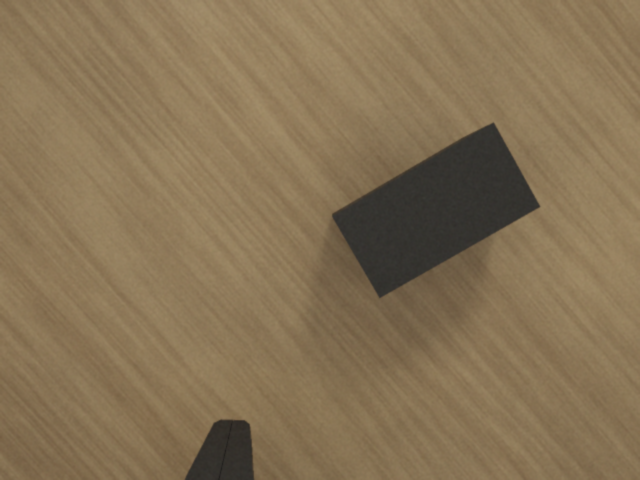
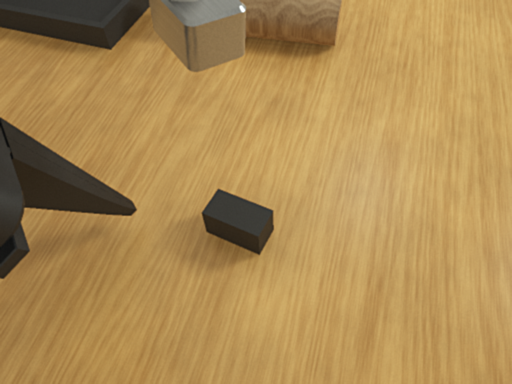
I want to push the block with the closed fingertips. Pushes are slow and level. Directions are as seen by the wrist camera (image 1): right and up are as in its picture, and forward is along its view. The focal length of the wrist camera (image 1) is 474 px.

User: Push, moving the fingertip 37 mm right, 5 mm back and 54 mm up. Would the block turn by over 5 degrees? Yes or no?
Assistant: Yes
